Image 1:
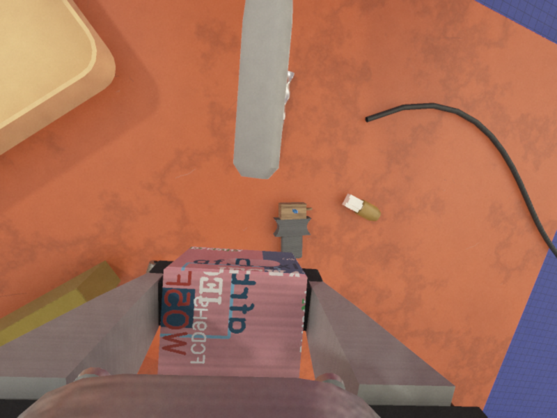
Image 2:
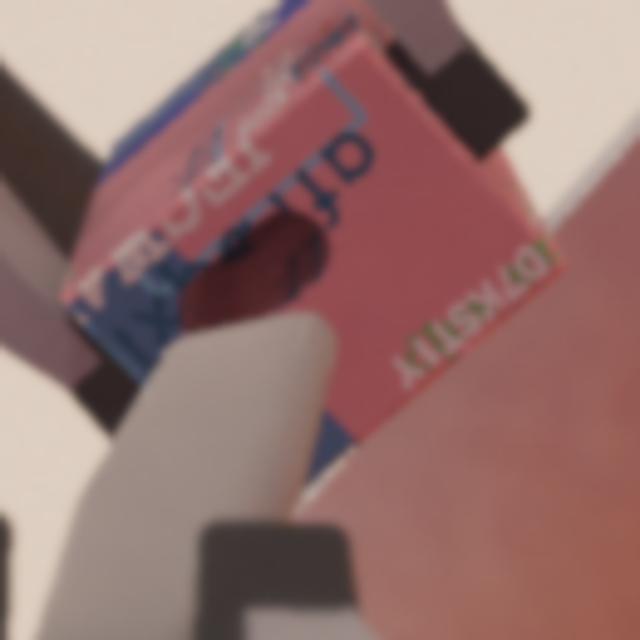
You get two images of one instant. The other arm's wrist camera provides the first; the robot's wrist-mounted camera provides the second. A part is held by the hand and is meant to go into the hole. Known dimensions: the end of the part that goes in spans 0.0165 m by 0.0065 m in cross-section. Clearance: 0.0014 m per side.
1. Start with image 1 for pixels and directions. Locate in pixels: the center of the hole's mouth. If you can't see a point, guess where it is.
(252, 262)
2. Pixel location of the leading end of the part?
(254, 177)
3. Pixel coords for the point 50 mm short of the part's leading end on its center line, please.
(267, 15)
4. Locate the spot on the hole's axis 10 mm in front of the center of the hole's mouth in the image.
(254, 233)
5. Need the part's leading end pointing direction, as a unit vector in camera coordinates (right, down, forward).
[-0.09, 0.98, 0.18]
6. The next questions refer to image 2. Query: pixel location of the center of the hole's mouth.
(253, 281)
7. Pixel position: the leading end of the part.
(253, 348)
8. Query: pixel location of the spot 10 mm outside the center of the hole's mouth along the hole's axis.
(253, 308)
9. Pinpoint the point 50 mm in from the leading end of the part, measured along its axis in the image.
(183, 510)
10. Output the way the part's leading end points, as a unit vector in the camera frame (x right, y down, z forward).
[0.05, -0.10, 0.99]
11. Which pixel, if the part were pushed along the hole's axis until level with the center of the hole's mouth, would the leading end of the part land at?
(254, 262)
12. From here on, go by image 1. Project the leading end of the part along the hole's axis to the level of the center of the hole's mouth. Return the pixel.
(248, 263)
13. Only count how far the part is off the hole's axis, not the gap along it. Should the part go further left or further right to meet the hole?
right
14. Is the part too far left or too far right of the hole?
left
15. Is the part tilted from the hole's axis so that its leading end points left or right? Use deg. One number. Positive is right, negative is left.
0
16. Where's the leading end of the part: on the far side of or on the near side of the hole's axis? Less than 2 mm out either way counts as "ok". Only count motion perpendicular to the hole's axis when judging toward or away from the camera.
ok
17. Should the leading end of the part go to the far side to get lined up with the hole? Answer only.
Yes
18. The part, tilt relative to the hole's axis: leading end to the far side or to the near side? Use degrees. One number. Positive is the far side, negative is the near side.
7
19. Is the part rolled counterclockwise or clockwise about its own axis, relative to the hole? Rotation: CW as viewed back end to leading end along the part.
Clockwise
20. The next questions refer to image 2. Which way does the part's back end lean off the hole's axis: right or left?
Left
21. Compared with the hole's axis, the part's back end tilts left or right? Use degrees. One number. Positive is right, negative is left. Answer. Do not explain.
-5
